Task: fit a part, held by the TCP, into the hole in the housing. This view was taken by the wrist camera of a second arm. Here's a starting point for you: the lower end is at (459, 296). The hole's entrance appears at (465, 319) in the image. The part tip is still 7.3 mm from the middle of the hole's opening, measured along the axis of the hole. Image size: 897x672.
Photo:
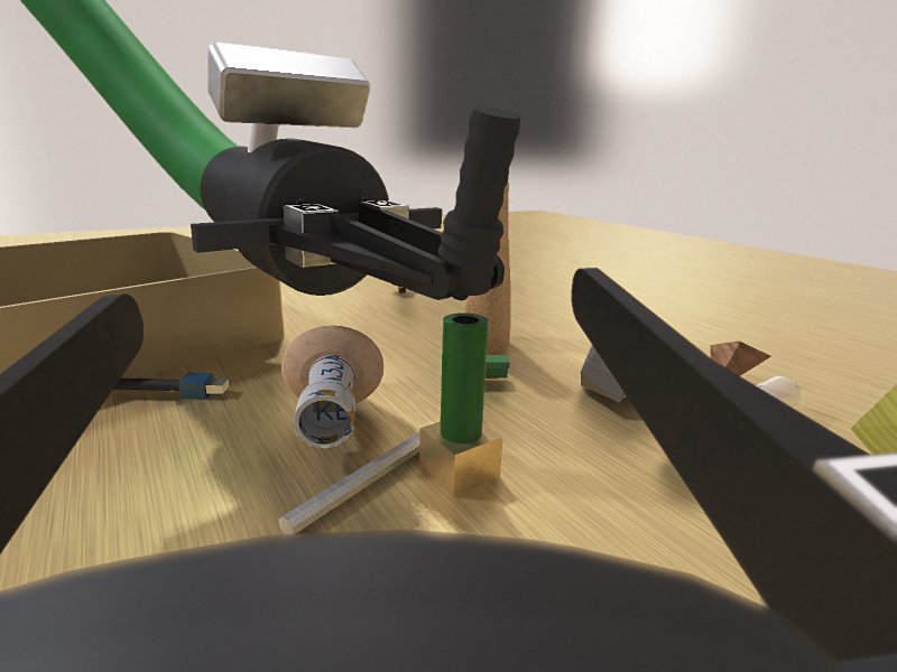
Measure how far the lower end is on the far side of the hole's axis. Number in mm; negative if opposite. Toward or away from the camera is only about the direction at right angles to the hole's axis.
4.7
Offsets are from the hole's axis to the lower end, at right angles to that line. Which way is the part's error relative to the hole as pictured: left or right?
Left
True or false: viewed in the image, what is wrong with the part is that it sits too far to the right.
False
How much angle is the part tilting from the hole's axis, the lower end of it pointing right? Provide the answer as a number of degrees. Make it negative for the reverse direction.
-8
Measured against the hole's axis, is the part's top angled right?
yes
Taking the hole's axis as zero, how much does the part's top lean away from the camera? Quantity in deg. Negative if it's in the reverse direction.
-12
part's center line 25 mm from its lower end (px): (472, 233)
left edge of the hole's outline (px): (452, 319)
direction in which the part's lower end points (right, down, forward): [-0.17, 0.83, 0.53]
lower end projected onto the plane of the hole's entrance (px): (458, 315)
